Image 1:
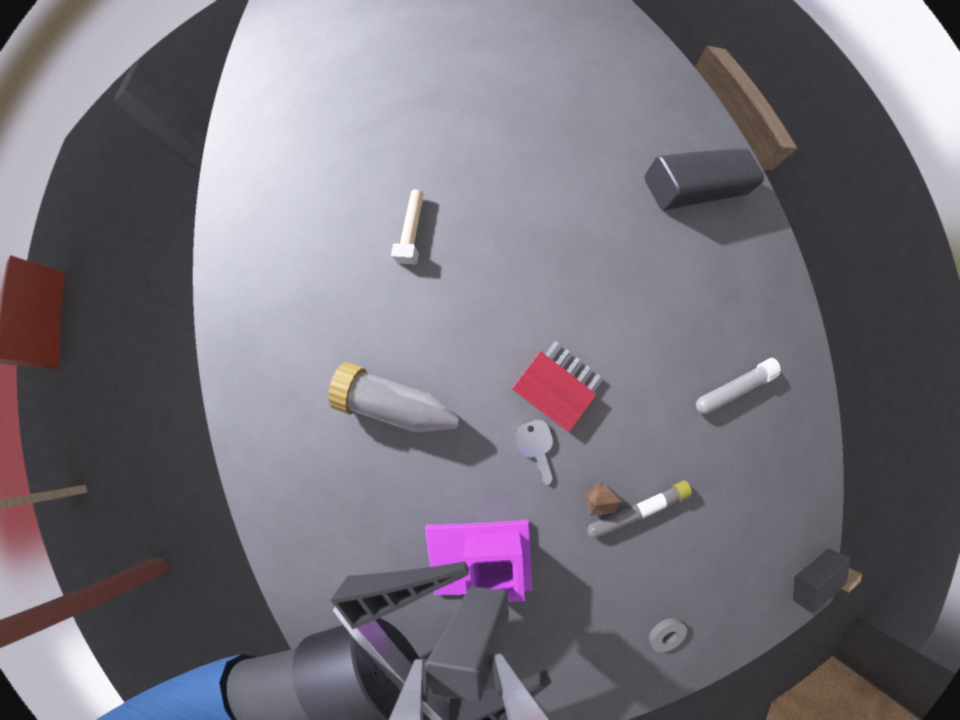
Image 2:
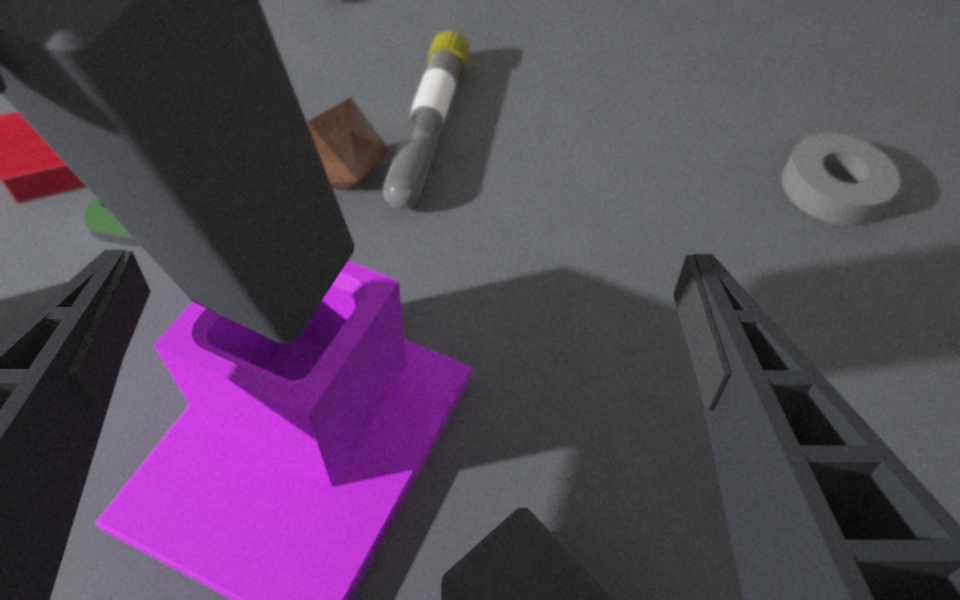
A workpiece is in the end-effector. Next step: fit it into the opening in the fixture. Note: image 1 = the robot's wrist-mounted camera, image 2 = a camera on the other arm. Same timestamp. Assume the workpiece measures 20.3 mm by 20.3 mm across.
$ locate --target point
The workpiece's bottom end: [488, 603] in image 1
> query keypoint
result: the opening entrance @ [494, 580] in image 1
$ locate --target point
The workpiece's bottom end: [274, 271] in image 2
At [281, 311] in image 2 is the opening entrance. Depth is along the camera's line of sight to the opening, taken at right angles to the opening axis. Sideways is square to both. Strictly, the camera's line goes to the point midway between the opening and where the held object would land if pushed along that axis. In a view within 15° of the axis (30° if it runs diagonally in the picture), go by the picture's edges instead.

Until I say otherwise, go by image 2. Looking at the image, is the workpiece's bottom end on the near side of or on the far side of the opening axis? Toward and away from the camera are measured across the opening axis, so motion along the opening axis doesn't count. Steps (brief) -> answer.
Image 2: leading end at [274, 271], opening at [281, 311]
Image 1: leading end at [488, 603], opening at [494, 580]
Let g be the gap along the axis, d the offset away from image 2's camera, and s the offset to the right in image 2
s ≈ 0.8 mm
In image 2 it looks 6.5 mm out along the axis: 0.61 g + 0.79 d = 6.5
In image 1 it looks 12.5 mm out along the axis: 0.51 g - 0.68 d + 0.53 s = 12.5
Solving: g = 17.1 mm, d = -5.0 mm
So: near side

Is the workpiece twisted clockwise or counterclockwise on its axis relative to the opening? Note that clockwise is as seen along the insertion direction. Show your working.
Across its leading end, its midline runs from [240, 319] to [305, 226]
Matched to the opening, that would run from [242, 320] to [303, 225]
So it's rolled about 2° clockwise
So: clockwise

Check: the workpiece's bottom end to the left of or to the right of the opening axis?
right

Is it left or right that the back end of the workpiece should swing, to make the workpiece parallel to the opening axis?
right

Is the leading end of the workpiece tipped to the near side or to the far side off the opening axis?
far side
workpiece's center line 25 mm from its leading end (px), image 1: [476, 632]
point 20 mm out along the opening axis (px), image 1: [493, 599]
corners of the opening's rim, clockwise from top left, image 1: [472, 564], [512, 562], [514, 594], [476, 596]
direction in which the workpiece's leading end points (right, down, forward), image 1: [0.24, 0.07, 0.97]
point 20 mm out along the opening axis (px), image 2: [258, 238]
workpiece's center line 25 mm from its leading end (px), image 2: [214, 176]
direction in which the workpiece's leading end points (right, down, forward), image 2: [0.04, 0.44, 0.90]
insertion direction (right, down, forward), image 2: [-0.04, 0.60, 0.80]
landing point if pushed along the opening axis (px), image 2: [292, 331]
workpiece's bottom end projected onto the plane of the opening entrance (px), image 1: [489, 586]
